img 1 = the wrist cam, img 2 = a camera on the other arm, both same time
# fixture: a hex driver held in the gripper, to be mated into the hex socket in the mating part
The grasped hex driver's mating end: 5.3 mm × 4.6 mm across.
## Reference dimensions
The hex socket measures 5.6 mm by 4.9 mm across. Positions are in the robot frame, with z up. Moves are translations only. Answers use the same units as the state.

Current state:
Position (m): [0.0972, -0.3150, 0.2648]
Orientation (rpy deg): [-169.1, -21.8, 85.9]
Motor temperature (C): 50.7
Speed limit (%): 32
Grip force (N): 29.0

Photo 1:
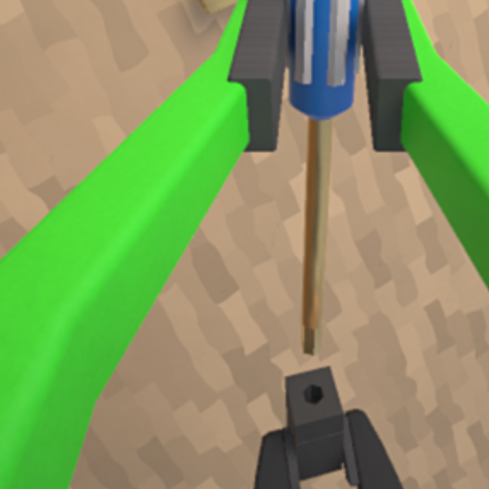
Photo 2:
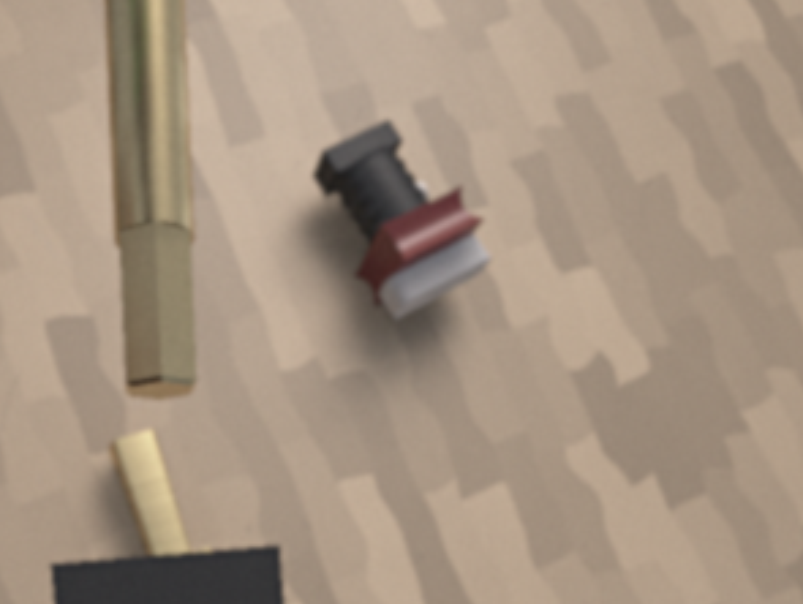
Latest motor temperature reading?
50.7 C
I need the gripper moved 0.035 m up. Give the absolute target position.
[0.0972, -0.3150, 0.2998]
